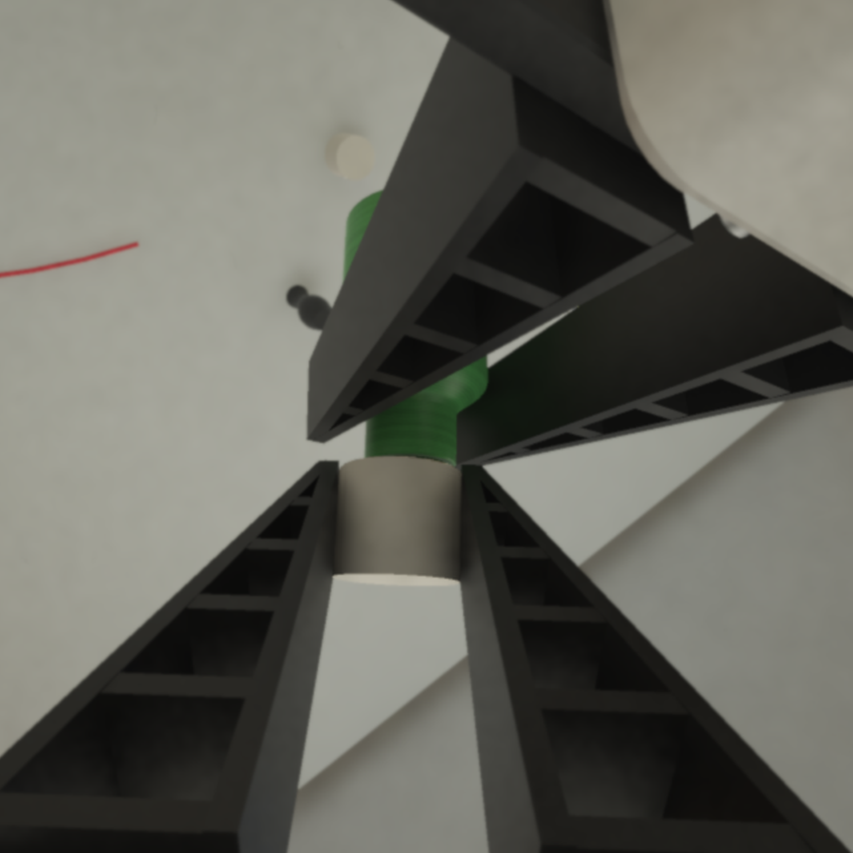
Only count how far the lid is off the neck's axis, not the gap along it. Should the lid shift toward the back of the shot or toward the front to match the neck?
Toward the back
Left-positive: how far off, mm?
1.8 mm
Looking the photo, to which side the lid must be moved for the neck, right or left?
Right
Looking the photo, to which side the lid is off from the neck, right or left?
Left
